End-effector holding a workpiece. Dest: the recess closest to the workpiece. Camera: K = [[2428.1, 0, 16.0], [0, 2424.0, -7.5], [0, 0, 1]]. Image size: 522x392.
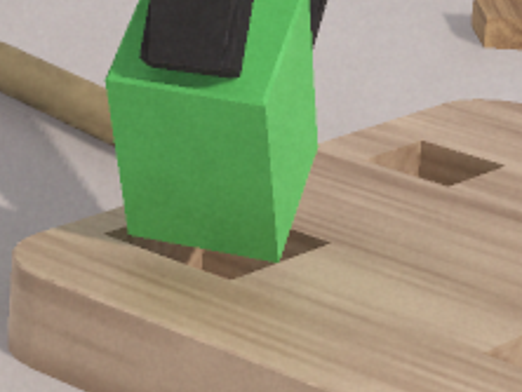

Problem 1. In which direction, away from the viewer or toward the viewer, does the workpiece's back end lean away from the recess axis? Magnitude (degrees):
Toward, 31°

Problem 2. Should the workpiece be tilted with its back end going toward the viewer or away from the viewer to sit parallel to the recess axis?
Away

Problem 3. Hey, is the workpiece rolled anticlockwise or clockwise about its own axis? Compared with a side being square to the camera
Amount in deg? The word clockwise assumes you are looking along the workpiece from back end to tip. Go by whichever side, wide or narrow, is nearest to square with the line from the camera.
Clockwise, 20°

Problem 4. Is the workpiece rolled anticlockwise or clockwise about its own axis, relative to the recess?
Anticlockwise

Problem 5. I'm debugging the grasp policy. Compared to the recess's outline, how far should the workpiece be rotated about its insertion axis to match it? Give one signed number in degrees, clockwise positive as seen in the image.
23°

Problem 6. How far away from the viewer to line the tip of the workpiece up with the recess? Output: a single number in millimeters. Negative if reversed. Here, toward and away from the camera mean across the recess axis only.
1.2

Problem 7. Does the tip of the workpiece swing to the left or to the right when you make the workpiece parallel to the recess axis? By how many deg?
Left, 7°

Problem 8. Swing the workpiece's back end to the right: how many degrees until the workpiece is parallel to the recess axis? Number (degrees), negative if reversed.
7
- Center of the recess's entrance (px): (217, 238)
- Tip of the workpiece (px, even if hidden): (224, 192)
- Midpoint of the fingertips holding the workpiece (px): (223, 96)
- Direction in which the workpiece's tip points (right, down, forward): [0.13, 0.70, 0.70]
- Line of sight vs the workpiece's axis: 40°
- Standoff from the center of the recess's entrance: 7.6 mm
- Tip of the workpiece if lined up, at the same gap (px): (221, 189)
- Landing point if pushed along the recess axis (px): (220, 241)
